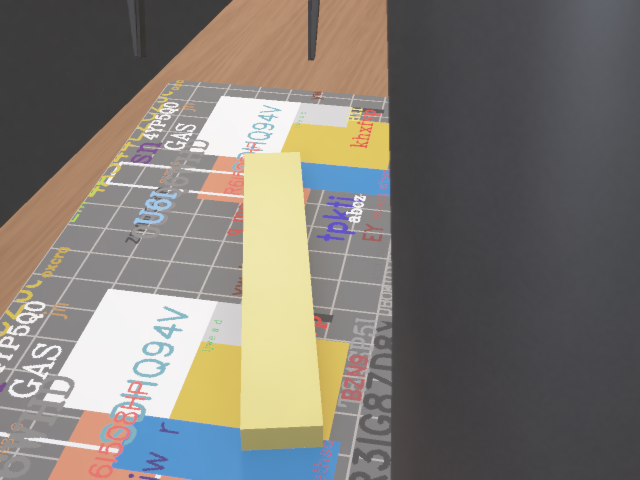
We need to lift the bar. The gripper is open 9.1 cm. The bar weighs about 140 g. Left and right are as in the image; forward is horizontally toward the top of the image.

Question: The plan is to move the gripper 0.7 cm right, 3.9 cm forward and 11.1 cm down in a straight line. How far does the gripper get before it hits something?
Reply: All the way
